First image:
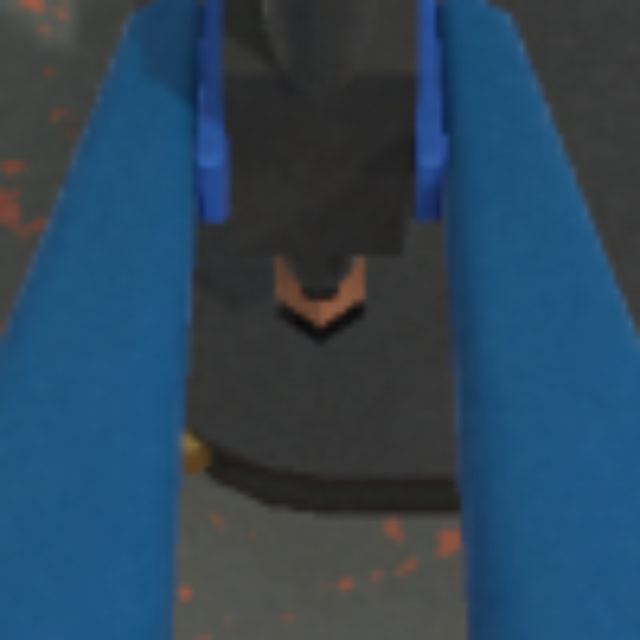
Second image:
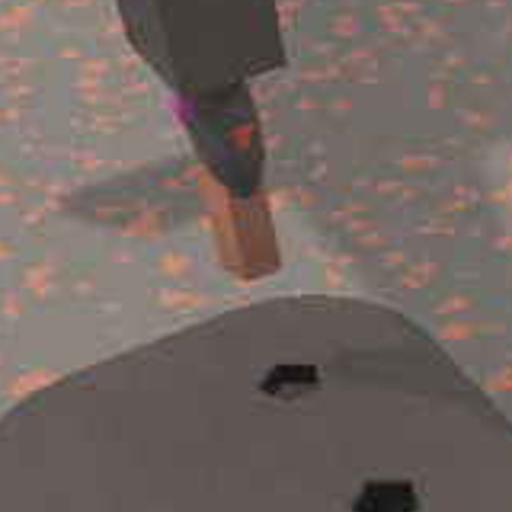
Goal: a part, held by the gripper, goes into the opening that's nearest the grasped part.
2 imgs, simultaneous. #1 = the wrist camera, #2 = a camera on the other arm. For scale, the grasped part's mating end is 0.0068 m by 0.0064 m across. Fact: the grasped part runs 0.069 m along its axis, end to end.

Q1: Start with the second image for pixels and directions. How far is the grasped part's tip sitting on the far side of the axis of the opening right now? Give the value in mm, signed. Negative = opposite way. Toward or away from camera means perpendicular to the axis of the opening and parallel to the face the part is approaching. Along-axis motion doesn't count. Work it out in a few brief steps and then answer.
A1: The second image: lower end at (254,263), opening at (290,379)
The first image: lower end at (320,284), opening at (320,299)
Let g be the gap along the axis, d the offset away from the second image's camera, and s the offset to the right in the second image
s ≈ -1.0 mm
In the second image it looks 13.1 mm out along the axis: 0.76 g + 0.65 d = 13.1
In the first image it looks 1.2 mm out along the axis: 0.32 g - 0.91 d + 0.27 s = 1.2
Solving: g = 14.3 mm, d = 3.4 mm
Answer: 3.4
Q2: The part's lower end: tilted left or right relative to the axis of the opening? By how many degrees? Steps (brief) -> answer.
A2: Lower end at (254,263)
20 mm back along its center line: (217,102)
If it were straight, that would be at (217,102)
The difference has a component of 0.2 px right
At about 10.28 px/mm, that's 0.2 / 10.28 = 0.0 mm
Its tail end leans asin(0.0 / 20) = 0° that way
Answer: 0 degrees
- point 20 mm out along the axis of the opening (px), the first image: (320,216)
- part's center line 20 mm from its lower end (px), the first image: (320,190)
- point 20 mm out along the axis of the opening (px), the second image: (258,236)
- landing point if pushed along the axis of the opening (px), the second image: (277,362)
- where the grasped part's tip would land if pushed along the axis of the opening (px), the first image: (320,339)
